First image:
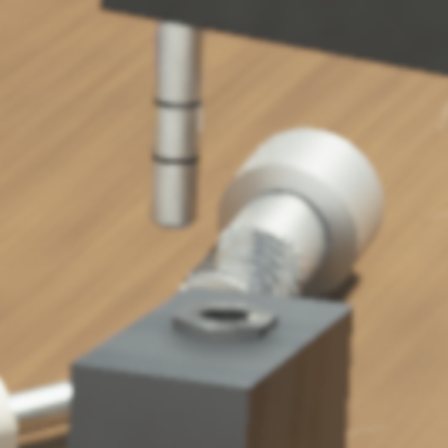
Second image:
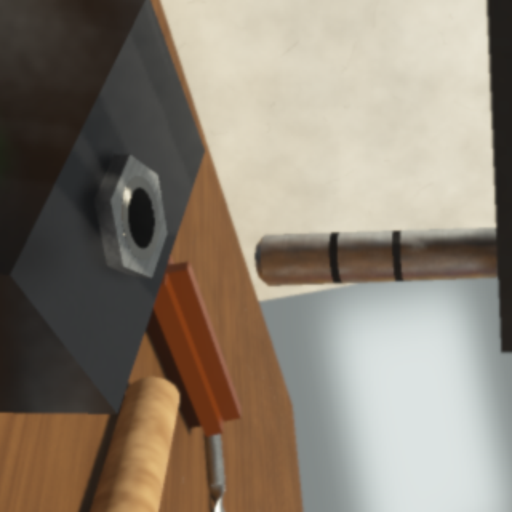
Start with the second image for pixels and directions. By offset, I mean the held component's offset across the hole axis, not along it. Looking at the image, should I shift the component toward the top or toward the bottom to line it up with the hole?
Shift it toward the top of the image.
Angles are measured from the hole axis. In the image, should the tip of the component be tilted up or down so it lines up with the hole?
up
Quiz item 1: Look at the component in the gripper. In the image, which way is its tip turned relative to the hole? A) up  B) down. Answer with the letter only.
B
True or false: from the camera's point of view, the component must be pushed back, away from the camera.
False
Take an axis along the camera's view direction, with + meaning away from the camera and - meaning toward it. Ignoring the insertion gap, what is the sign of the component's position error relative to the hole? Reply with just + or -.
+
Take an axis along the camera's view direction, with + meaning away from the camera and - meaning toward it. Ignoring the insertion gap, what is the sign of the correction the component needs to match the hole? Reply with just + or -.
-
